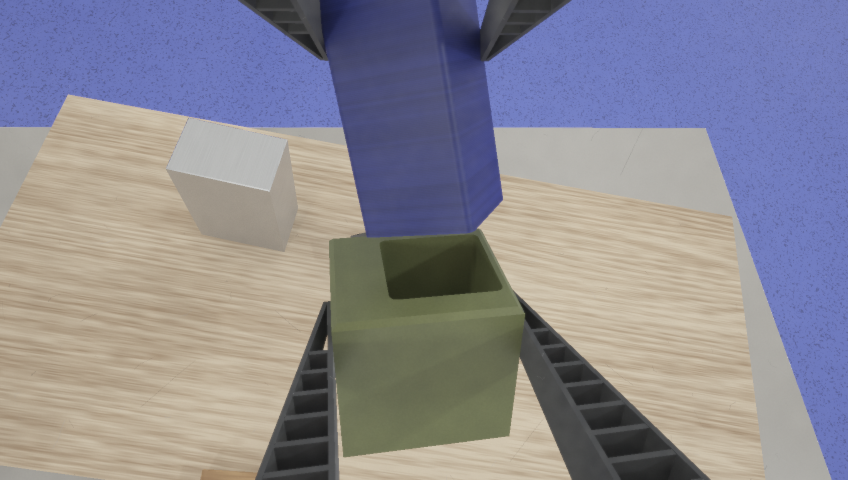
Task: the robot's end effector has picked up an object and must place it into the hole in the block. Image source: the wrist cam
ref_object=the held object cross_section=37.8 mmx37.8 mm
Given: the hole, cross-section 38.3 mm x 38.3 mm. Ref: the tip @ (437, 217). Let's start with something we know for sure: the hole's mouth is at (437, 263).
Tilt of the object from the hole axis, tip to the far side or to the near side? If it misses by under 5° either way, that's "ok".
near side
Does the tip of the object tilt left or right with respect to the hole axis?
right
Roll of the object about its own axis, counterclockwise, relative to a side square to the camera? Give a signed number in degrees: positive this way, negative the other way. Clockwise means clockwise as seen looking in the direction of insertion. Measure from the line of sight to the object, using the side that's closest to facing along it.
-24
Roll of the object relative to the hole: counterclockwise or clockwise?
clockwise
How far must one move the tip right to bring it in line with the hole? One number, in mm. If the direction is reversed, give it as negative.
0
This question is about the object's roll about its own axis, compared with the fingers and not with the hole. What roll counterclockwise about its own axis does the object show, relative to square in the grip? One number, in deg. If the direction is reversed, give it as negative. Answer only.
-25
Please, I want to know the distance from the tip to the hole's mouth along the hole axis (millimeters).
18 mm
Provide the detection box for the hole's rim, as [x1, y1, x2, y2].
[378, 233, 504, 300]
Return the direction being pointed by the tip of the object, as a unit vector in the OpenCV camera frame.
[0.17, 0.94, 0.30]
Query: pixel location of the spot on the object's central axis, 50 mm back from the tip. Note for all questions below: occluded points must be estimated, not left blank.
(411, 67)
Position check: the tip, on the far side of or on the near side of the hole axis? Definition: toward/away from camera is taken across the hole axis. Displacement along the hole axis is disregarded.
far side
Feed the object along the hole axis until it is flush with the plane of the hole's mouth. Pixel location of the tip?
(436, 260)
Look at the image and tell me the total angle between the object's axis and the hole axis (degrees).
16°
